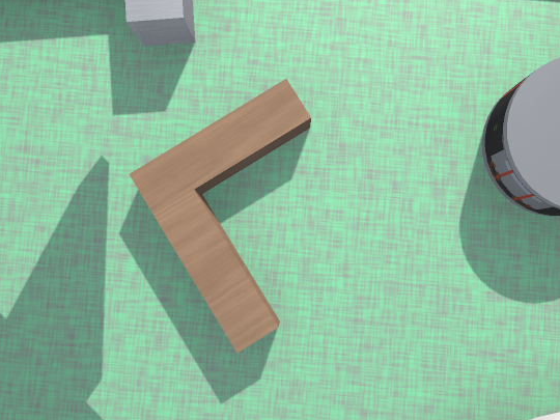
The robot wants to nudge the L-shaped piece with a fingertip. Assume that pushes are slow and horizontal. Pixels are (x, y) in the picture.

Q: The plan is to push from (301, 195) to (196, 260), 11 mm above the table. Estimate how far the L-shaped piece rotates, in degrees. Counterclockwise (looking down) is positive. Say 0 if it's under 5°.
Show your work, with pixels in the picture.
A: In the picture, it goes mostly left.
The center of mass is at (221, 205).
The push's line passes below the center of mass.
Pushing left, below the center of mass, turns it clockwise.
Answer: -17
